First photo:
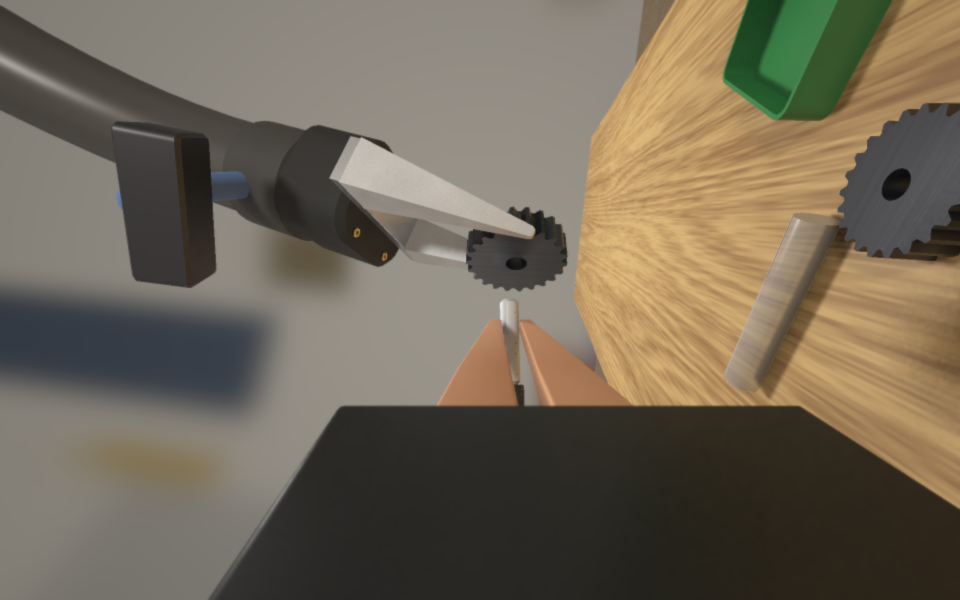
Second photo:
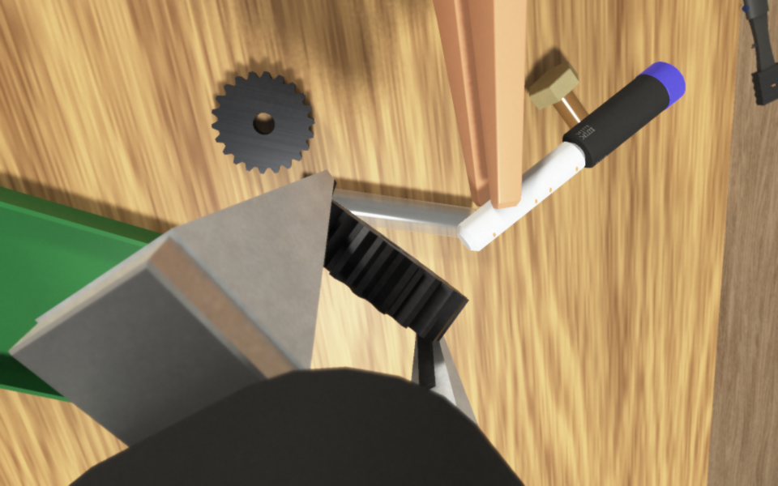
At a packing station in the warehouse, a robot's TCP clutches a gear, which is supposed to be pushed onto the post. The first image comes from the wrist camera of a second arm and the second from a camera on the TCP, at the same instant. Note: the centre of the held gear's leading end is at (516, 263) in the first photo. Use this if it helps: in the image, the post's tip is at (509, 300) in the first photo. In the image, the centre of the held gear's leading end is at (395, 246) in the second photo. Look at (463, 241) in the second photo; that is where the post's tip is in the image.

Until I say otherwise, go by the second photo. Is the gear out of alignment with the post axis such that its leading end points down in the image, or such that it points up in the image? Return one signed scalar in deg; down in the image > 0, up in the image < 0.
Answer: -16
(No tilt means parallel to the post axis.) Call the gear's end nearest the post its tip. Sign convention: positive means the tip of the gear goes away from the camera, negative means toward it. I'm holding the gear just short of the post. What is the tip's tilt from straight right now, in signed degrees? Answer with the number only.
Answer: -7
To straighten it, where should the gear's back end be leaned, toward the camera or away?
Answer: It should be leaned toward the camera.
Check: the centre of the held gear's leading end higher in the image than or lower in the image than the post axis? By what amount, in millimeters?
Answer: Higher, 11.0 mm
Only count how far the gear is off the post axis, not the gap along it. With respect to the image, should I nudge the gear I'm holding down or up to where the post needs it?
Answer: down
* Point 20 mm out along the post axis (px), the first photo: (508, 263)
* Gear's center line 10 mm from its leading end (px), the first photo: (516, 248)
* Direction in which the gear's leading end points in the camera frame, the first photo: [-0.04, 0.85, -0.53]
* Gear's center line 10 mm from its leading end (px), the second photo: (375, 274)
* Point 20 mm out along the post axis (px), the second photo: (409, 285)
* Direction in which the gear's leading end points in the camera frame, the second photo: [0.59, -0.81, -0.01]
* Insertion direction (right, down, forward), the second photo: [0.79, -0.61, 0.09]
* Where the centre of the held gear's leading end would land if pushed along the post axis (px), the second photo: (439, 211)
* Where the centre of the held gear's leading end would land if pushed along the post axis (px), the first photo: (517, 294)
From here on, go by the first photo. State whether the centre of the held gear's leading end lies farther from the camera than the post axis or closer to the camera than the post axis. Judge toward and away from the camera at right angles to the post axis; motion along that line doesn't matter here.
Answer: Closer
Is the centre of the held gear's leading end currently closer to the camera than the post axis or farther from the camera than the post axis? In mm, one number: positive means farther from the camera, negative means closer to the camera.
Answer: -10.2
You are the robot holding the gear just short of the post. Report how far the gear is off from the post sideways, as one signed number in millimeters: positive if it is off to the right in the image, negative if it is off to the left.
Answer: +4.0 mm
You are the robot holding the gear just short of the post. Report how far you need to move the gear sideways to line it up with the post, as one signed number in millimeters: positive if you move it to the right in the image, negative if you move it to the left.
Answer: -4.0 mm
